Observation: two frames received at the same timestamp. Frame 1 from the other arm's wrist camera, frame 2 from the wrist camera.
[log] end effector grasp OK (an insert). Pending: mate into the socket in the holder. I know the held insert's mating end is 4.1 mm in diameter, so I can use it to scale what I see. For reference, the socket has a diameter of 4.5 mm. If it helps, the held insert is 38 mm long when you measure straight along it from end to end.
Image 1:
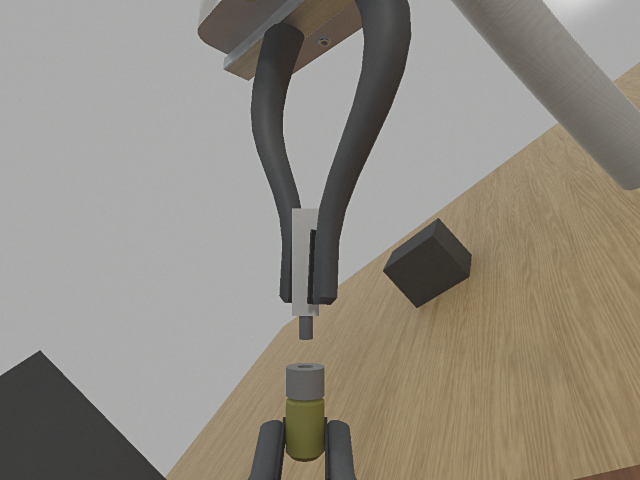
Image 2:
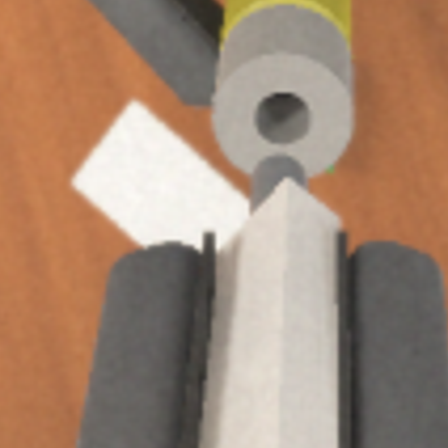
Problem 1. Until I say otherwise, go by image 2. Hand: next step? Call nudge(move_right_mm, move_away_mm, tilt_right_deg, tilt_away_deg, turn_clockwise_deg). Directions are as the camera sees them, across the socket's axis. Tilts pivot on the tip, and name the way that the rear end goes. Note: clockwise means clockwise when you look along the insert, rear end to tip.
nudge(0.0, -0.1, 0, 0, 0)
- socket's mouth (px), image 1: x=305, y=366
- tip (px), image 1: x=305, y=339
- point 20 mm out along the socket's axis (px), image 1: x=305, y=295
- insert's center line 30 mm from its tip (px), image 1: x=305, y=235
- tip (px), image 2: x=279, y=178
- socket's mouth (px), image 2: x=282, y=118
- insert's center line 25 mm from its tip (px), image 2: x=268, y=429
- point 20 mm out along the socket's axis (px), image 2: x=274, y=287
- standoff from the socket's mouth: 8 mm
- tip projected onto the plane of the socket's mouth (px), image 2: x=282, y=120
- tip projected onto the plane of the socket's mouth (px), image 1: x=305, y=366
